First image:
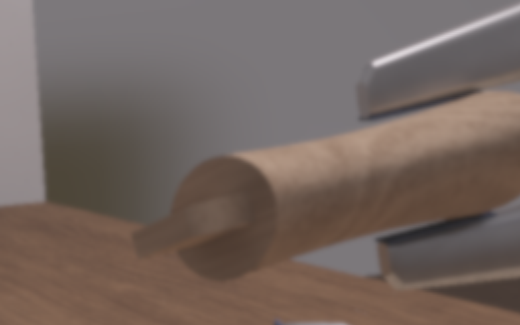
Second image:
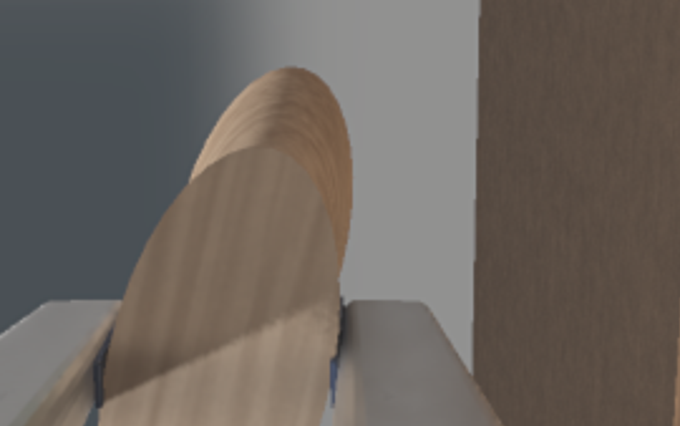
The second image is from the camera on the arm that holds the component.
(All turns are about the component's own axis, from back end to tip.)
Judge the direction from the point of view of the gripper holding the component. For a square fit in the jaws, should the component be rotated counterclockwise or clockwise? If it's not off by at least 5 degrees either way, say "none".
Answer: Counterclockwise
